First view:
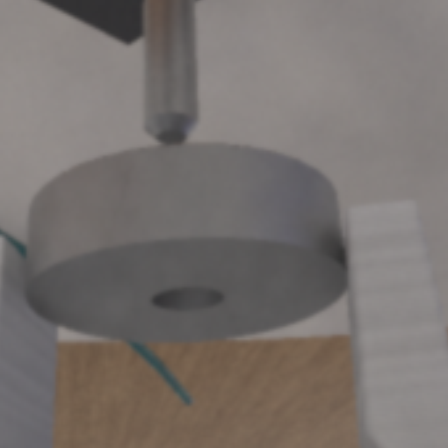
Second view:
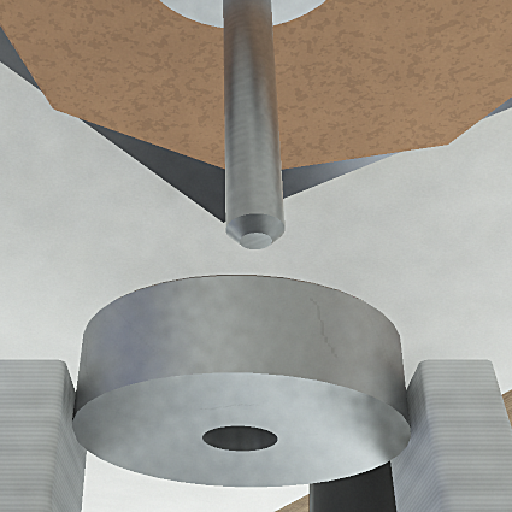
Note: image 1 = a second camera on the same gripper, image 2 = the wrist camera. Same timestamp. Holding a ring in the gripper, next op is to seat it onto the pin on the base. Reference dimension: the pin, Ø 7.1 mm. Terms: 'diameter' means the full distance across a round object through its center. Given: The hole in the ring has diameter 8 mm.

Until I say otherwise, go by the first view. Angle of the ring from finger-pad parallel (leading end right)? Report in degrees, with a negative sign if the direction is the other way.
-2

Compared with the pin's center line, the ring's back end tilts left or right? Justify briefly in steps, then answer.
Leading end at [183, 216]
10 mm back along its center line: [187, 297]
If it were straight, that would be at [185, 298]
The difference has a component of 2.7 px right
At about 9.06 px/mm, that's 2.7 / 9.06 = 0.3 mm
Its back end leans asin(0.3 / 10) = 2° that way, so its leading end points left
Final answer: right

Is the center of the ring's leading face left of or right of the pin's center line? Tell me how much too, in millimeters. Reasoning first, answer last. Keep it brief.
Leading end at [183, 216], pin at [171, 137]
Gap along the axis ≈ 12.4 mm
Pushed straight on, it lands at [182, 124]
Its miss has a component of 11.2 px right
Scale that way ≈ 8.04 px/mm
Offset = 11.2 / 8.04 = 1.4 mm
Final answer: right, 1.4 mm

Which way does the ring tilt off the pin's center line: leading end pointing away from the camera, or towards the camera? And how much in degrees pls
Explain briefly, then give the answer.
Leading end at [183, 216]
10 mm back along its center line: [187, 297]
If it were straight, that would be at [185, 298]
The difference has a component of 0.2 px towards the camera
At about 2.82 px/mm, that's 0.2 / 2.82 = 0.1 mm
Its back end leans asin(0.1 / 10) = 1° that way, so its leading end points away from the camera
Final answer: away, 1°

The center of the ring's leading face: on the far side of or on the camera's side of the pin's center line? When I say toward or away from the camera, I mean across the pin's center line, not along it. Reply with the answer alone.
camera's side

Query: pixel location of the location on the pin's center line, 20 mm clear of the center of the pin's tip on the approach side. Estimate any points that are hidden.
[172, 288]

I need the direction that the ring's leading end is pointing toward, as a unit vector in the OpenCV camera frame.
[-0.03, -0.80, 0.60]

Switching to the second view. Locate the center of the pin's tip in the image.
[255, 241]

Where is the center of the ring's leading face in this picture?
[240, 349]

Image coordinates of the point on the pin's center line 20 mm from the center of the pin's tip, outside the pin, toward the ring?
[261, 404]

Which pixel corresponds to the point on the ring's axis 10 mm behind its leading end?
[240, 437]

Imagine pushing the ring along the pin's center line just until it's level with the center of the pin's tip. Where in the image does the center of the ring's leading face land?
[238, 254]
